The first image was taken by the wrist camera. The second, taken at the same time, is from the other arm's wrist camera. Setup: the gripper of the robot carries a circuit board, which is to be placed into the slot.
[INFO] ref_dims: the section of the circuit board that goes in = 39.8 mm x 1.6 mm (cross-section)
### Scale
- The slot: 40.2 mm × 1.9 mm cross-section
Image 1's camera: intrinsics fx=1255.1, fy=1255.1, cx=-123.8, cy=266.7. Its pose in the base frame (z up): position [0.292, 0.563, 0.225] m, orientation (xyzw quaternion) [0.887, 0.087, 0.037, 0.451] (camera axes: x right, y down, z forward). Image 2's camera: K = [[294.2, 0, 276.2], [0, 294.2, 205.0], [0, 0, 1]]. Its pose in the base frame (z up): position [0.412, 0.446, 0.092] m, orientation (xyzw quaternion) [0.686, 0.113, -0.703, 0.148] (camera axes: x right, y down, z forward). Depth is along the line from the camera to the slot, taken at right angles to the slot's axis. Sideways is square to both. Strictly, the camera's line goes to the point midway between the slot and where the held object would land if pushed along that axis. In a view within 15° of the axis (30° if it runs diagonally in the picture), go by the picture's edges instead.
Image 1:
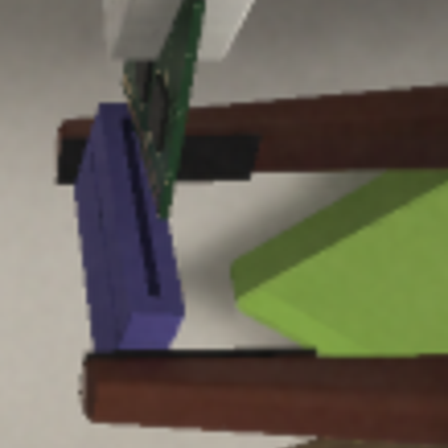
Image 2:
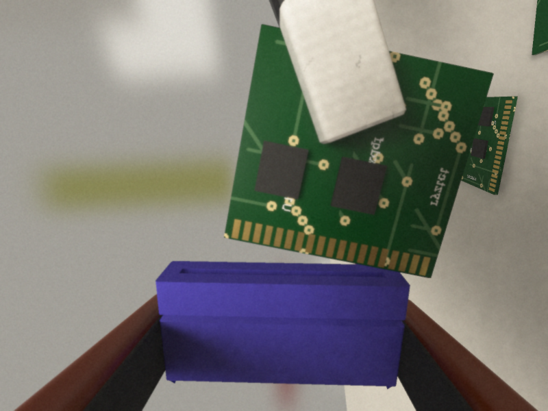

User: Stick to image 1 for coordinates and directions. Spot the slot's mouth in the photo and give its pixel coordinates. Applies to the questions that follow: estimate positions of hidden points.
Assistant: (139, 201)
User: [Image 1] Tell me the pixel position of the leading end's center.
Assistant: (143, 147)
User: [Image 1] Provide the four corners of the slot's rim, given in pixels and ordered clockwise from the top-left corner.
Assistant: (120, 116), (131, 116), (161, 297), (149, 296)
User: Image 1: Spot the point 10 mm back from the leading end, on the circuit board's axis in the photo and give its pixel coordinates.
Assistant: (151, 96)
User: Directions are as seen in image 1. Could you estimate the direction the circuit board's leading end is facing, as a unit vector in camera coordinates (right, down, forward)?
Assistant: [0.01, 0.77, 0.64]
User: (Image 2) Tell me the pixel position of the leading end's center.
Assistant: (327, 257)
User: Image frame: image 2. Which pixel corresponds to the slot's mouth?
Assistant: (281, 272)
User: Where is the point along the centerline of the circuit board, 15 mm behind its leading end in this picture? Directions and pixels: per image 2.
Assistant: (345, 180)
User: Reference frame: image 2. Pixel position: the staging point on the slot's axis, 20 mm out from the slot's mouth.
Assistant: (283, 171)
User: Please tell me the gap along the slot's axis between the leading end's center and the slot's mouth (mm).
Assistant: 3.9
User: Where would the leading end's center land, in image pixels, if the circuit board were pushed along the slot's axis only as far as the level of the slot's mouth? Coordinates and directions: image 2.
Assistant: (326, 275)
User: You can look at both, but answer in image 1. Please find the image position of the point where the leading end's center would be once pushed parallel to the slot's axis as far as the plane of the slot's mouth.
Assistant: (138, 163)
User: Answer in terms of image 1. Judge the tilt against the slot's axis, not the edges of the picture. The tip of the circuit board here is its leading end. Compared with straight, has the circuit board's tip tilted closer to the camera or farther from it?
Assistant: Closer to the camera.
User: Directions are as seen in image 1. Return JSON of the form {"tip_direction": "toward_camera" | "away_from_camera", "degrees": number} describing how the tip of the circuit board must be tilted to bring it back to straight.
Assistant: {"tip_direction": "away_from_camera", "degrees": 8}
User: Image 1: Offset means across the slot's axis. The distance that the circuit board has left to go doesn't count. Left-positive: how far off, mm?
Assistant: 2.2 mm
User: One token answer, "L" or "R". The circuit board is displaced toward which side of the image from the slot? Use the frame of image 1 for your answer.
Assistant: L
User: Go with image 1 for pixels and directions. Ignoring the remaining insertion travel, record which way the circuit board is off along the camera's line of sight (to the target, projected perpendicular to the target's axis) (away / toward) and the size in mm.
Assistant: Away, 8.4 mm
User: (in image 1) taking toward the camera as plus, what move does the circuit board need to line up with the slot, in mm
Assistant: +8.4 mm
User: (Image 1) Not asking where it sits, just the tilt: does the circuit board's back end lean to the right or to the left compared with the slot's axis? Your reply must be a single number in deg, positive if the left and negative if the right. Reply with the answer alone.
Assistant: 9
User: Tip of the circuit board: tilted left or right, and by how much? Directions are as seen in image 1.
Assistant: Right by 9°
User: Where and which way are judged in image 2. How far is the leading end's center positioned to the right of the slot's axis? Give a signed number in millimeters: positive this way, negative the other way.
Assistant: 8.7
